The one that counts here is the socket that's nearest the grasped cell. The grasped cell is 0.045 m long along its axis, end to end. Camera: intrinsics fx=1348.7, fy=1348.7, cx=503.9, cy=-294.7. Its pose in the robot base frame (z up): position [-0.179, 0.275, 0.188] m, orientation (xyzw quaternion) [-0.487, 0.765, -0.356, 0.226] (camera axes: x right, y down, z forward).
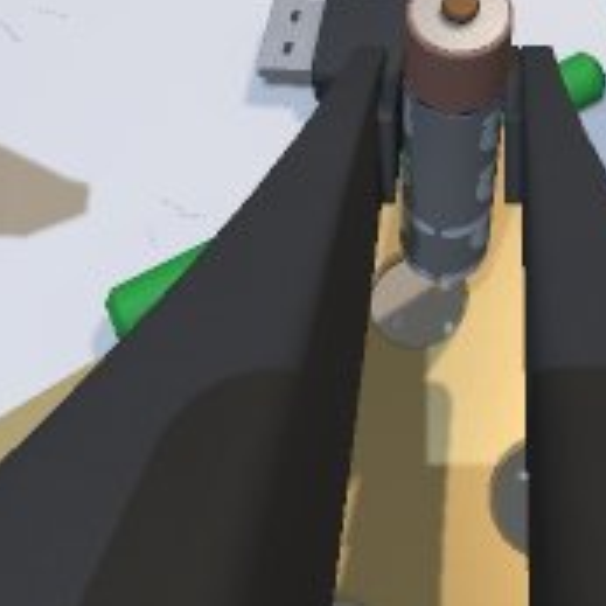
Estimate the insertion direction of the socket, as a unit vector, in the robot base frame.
[0.00, 0.00, -1.00]
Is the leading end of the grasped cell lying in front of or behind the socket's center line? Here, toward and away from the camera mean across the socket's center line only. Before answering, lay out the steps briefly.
Leading end at [444, 241], socket at [417, 297]
Gap along the axis ≈ 9.3 mm
Pushed straight in, it lands at [446, 279]
Its miss has a component of 13.9 px away from the viewer
Scale that way ≈ 7.98 px/mm
Offset = 13.9 / 7.98 = 1.7 mm
Answer: Behind
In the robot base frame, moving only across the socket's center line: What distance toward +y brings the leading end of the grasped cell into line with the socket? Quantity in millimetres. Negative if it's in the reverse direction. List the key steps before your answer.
Move to the right ≈ -3.7 mm, along [-0.32, -0.95, 0.00]
Move away from the viewer ≈ -1.7 mm, along [0.95, -0.32, 0.00]
y: -3.7 × -0.95 + -1.7 × -0.32 = 4.1 mm
Answer: 4.1
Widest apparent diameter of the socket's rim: 95 px
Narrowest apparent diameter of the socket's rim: 90 px
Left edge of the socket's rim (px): [370, 302]
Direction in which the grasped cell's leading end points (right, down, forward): [-0.06, 0.76, 0.64]
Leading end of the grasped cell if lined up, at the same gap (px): [413, 258]
